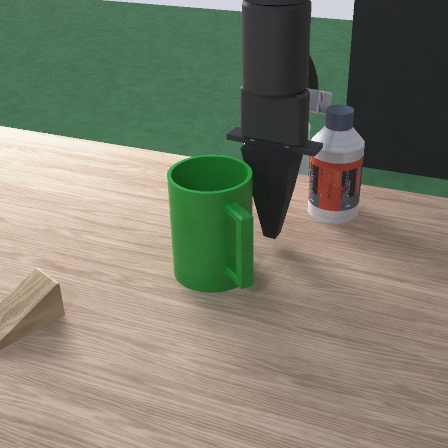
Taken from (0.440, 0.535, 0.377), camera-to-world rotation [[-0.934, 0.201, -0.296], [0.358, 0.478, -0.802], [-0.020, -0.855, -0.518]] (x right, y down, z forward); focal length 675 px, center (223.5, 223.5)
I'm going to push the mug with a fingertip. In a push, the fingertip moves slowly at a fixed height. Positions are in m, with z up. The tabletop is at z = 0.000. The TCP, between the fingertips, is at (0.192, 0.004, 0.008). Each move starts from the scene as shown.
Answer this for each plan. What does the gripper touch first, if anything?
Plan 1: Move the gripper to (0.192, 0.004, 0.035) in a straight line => Nothing
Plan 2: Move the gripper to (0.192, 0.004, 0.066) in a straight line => Nothing
